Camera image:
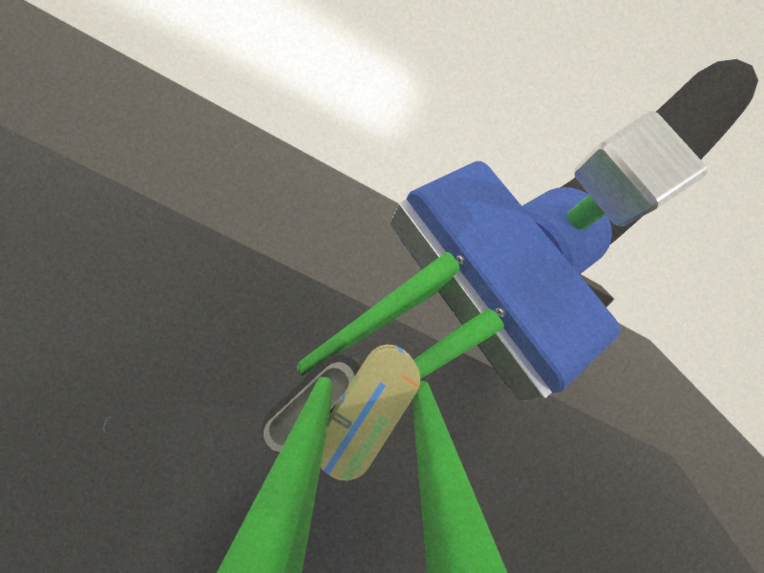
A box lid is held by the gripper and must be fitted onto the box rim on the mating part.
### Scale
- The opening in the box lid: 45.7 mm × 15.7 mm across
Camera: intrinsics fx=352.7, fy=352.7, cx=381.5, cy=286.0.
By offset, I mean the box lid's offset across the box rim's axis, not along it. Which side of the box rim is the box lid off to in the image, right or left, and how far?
Right, 24.3 mm
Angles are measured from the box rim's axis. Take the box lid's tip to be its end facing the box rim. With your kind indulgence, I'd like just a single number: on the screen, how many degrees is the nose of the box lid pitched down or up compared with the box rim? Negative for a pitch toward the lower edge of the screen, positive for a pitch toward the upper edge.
+10.8°
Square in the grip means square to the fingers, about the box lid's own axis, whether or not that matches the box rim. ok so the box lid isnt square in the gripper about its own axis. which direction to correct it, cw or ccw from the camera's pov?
ccw
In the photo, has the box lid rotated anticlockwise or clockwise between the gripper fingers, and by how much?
It has rotated 30.5° clockwise between the fingers.
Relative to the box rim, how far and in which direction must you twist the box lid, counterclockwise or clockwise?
Twist it 14.3° clockwise.
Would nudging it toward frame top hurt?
Yes
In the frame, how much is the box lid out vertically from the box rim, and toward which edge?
2.1 mm, toward the top edge
